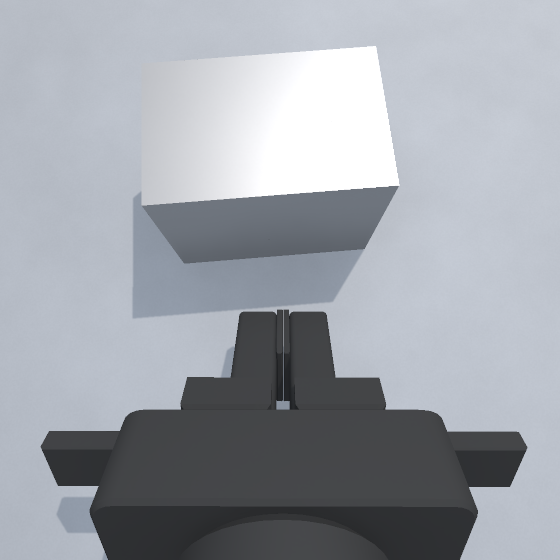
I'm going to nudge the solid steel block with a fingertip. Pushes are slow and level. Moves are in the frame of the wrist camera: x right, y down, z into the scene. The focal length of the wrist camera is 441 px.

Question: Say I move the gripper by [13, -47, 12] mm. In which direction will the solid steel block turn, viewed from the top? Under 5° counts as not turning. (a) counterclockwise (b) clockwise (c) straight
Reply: a

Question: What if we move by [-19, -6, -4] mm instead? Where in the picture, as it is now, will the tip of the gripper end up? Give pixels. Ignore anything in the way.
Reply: [231, 319]

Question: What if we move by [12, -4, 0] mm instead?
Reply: [313, 323]

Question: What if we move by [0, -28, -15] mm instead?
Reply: [283, 258]

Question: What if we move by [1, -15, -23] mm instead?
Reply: [287, 297]

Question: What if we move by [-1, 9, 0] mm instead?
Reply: [281, 355]

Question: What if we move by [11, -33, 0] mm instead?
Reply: [312, 248]

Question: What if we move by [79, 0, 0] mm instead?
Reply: [487, 333]
